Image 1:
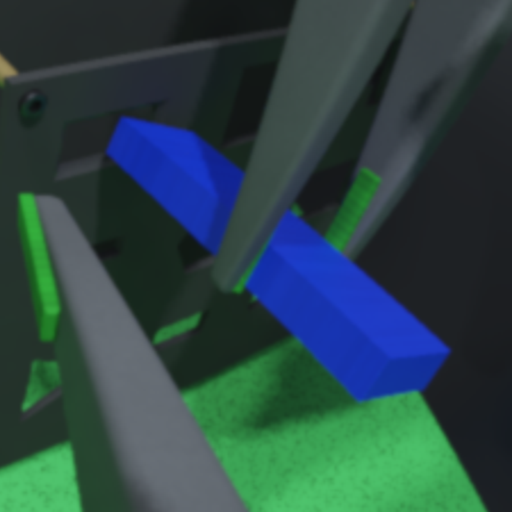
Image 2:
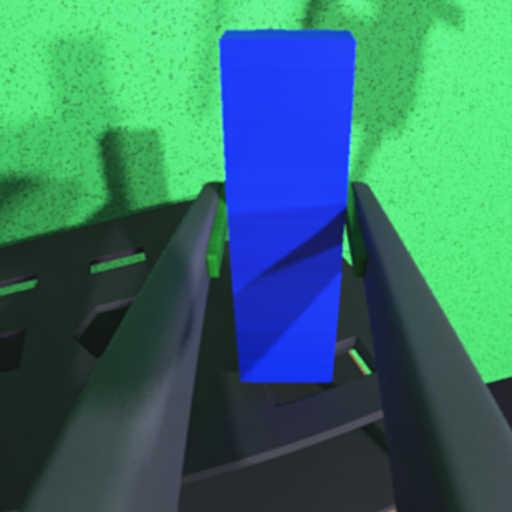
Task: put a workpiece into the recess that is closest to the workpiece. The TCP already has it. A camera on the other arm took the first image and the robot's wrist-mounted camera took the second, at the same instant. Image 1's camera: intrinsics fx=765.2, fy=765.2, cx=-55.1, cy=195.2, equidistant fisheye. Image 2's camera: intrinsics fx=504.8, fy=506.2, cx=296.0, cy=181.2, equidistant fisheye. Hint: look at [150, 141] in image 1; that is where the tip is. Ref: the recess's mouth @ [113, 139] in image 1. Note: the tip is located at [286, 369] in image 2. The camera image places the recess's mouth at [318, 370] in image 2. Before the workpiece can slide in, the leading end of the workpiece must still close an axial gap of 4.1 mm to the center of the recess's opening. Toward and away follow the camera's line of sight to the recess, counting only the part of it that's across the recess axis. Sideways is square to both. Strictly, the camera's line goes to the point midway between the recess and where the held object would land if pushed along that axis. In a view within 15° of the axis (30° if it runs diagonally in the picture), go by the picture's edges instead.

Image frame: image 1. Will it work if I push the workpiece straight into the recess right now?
No. Swing the workpiece's rear end 9° farther from the camera, pivoting on its tip. Twist it 19° counterclockwise, as seen from its rear end. Move the workpiece 5.9 mm down in the image and 6.6 mm closer to the camera. Then slide it straight in.
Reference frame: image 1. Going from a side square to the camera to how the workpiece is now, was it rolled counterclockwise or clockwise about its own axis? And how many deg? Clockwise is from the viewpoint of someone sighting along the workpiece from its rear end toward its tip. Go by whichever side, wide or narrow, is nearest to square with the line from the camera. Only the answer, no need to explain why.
Counterclockwise, 21°
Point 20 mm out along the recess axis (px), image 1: [162, 187]
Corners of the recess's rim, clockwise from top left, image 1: [70, 127], [162, 106], [151, 149], [61, 172]
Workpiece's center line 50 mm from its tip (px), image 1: [280, 255]
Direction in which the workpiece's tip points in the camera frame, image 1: [-0.34, -0.51, 0.79]
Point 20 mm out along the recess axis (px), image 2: [310, 314]
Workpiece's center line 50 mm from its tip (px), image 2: [286, 212]
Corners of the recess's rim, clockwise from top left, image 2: [264, 370], [353, 341], [373, 367], [278, 401]
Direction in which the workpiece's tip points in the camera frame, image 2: [-0.01, 0.89, 0.47]
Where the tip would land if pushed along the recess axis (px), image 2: [288, 379]
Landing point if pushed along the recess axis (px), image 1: [141, 132]
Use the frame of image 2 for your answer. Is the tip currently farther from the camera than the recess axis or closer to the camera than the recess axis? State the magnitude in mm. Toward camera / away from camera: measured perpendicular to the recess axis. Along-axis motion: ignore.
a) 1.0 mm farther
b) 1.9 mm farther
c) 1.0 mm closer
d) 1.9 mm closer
d
